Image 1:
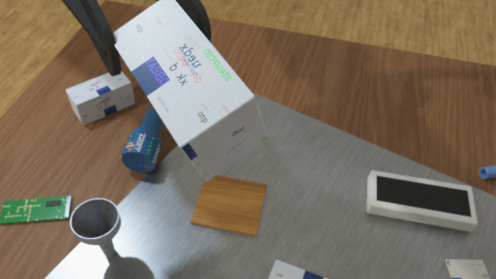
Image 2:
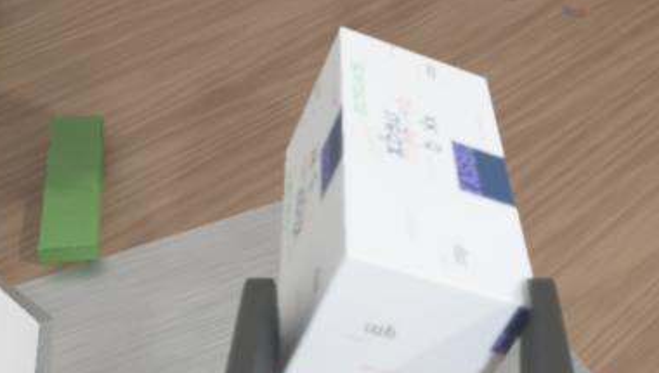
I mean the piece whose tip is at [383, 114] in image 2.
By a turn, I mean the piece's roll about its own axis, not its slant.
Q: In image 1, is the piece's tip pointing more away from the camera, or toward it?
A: toward
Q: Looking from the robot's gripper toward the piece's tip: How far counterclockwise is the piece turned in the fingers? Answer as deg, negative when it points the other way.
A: -23.5
